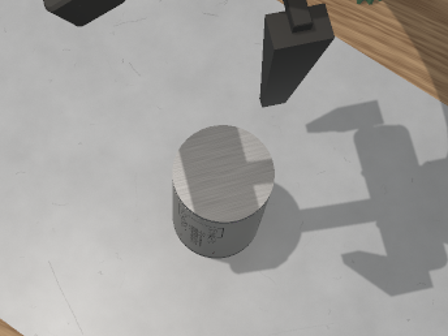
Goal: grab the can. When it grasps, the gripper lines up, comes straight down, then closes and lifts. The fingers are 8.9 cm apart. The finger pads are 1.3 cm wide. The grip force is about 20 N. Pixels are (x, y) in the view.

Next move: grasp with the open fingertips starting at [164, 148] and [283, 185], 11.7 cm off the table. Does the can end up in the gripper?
No
